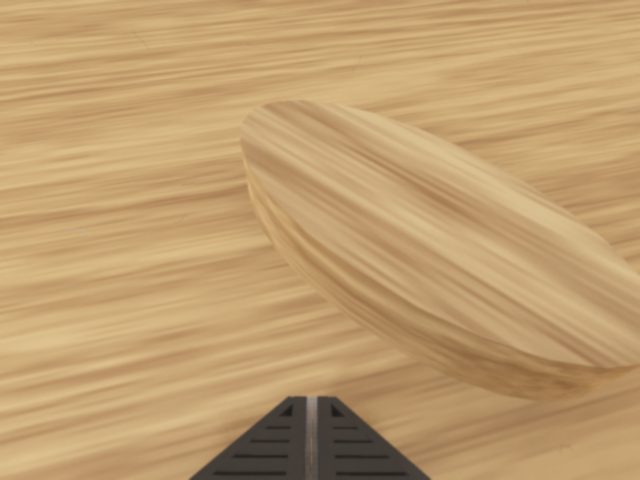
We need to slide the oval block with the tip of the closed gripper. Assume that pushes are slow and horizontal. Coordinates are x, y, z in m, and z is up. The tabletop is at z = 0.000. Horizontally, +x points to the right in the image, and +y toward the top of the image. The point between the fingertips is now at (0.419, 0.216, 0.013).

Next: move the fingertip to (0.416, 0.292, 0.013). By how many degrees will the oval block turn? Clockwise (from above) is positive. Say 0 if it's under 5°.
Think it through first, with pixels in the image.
The push goes from (312, 406) to (306, 193).
In the image, it goes mostly up.
The center of mass is at (407, 231). Projected to the push's height, it's at (406, 236).
The push's line passes left of the center of mass.
Pushing up, left of the center of mass, turns it clockwise.
Answer: 25

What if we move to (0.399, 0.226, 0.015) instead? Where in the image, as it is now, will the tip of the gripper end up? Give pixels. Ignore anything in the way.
(239, 363)
